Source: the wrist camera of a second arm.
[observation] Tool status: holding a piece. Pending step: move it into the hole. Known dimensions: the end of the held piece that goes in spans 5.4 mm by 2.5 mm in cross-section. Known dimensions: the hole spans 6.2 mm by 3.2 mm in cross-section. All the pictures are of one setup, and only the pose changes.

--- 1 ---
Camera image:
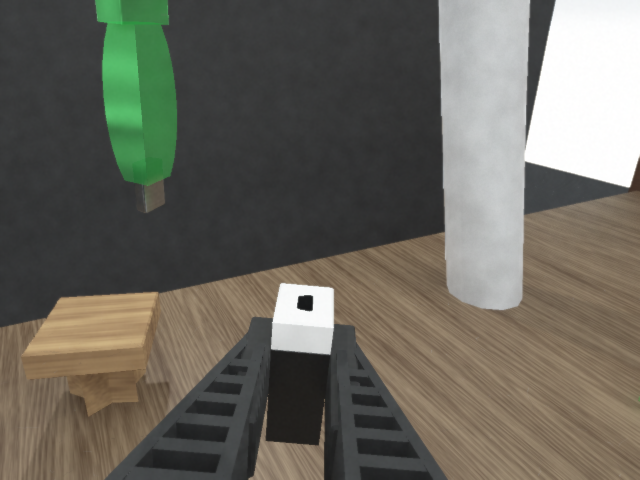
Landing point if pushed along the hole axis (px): (155, 293)

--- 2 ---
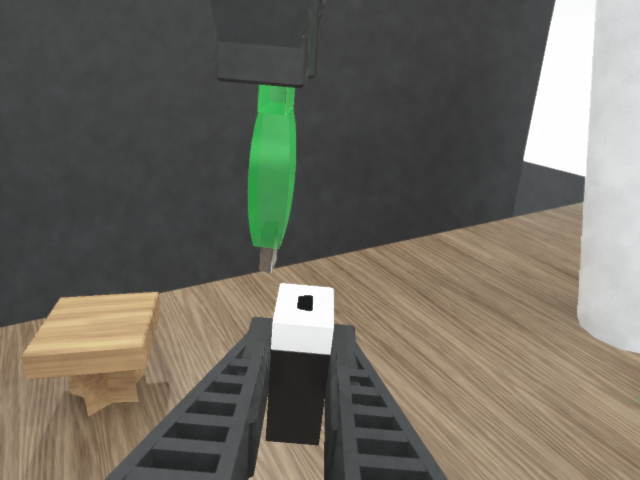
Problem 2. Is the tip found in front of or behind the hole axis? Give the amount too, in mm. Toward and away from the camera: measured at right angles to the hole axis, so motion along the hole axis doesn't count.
0.9 mm behind
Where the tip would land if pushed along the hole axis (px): (266, 297)

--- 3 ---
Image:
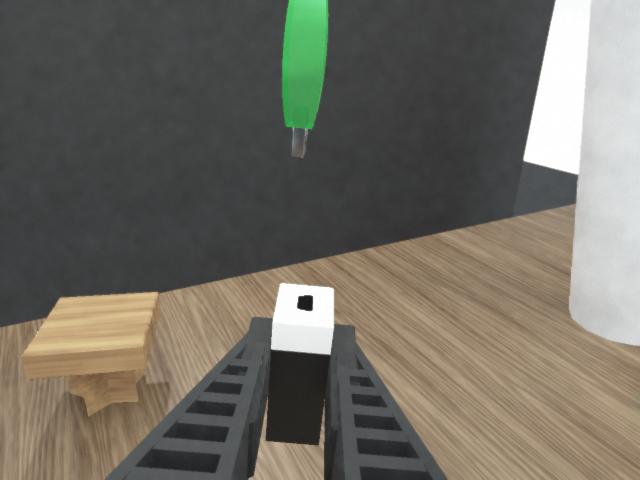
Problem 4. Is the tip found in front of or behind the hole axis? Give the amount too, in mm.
8.9 mm behind
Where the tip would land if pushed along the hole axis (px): (288, 279)

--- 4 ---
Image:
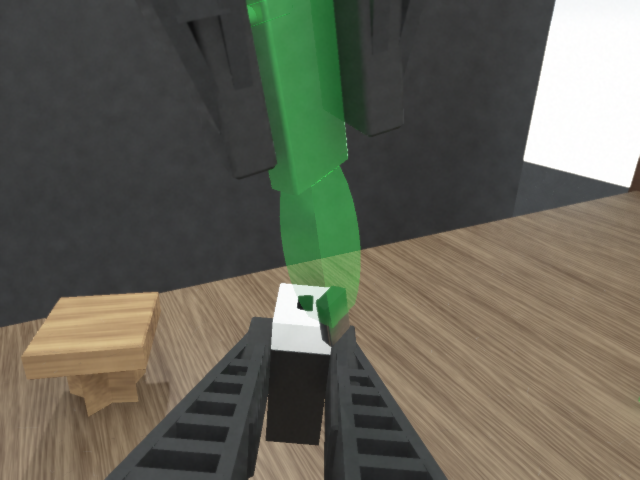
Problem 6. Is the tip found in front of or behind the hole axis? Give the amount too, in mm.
15.2 mm in front
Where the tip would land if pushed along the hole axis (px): (332, 354)

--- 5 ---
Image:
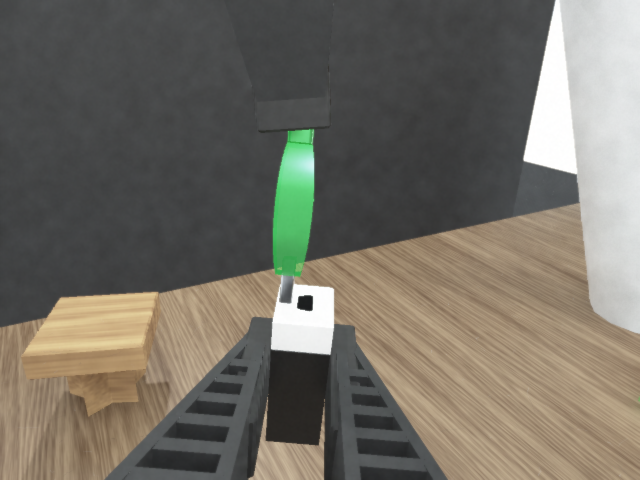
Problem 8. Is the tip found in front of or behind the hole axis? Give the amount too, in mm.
1.4 mm in front
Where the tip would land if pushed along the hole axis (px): (285, 305)

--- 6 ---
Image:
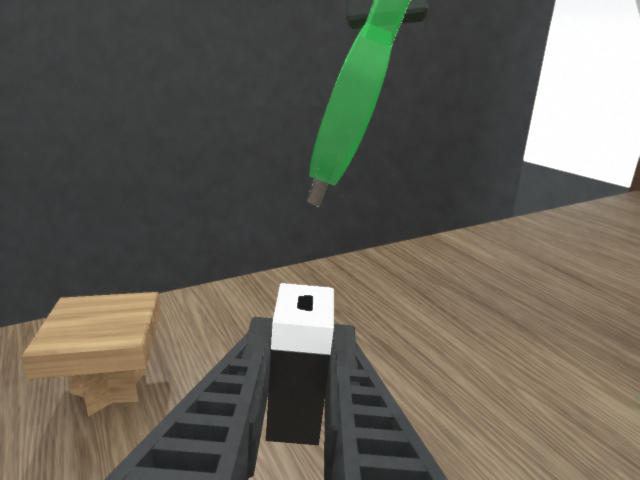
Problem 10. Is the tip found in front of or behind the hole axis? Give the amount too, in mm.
2.4 mm behind
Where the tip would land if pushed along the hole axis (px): (305, 296)

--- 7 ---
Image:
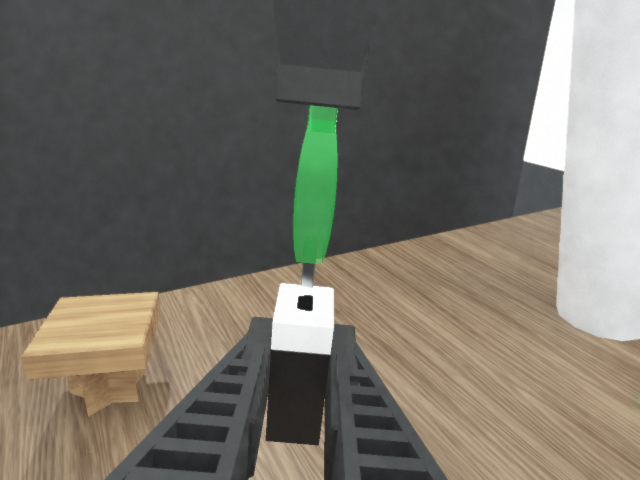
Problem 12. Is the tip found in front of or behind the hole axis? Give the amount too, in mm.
0.0 mm
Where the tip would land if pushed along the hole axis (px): (305, 302)

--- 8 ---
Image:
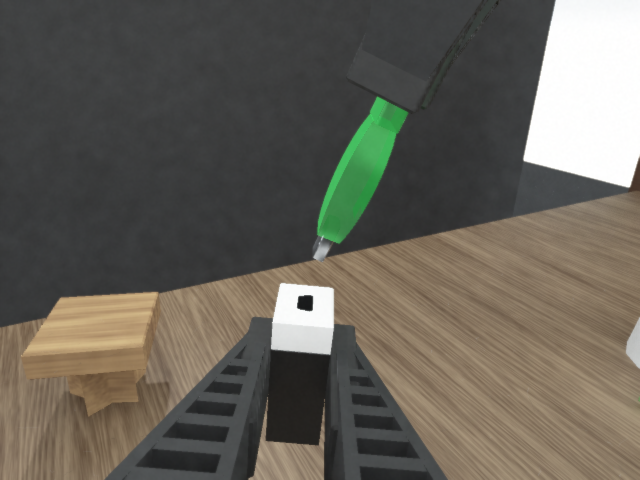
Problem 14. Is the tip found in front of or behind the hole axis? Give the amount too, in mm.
8.1 mm behind
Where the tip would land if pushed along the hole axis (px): (314, 283)
